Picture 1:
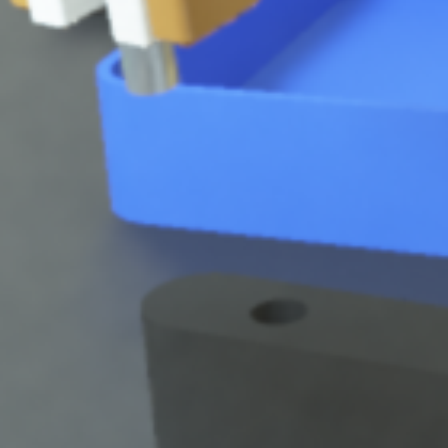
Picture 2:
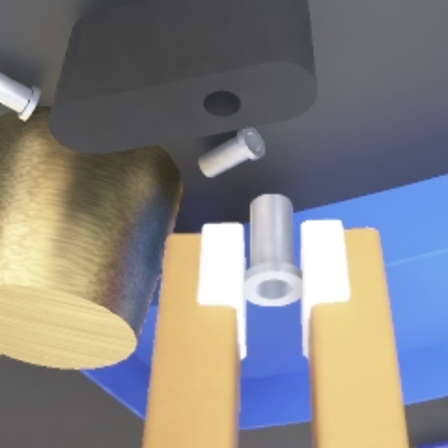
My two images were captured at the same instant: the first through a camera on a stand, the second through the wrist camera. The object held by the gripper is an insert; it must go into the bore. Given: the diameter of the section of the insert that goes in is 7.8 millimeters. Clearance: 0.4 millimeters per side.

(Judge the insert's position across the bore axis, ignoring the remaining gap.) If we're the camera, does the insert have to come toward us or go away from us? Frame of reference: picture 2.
away from us
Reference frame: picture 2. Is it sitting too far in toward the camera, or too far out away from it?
Too far in toward the camera
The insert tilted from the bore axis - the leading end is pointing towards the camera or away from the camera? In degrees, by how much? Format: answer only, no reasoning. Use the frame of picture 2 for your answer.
away, 5°
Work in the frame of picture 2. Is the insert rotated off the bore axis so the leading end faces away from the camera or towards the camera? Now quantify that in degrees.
away, 5°
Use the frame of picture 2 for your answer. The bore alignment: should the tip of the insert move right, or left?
left
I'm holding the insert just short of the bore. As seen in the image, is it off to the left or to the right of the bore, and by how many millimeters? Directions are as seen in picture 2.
To the right, 10.0 mm
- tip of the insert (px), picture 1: (153, 83)
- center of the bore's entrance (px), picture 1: (279, 311)
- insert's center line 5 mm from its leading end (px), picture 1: (147, 51)
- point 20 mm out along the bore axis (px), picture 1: (268, 185)
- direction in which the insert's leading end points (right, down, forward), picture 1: [0.17, 0.88, 0.44]
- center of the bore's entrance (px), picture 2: (222, 104)
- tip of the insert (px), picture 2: (271, 207)
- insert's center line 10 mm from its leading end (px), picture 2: (272, 250)
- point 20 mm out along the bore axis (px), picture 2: (219, 172)
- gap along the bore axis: 3.71 cm
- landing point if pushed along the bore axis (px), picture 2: (267, 69)
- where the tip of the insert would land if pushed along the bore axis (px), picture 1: (178, 321)
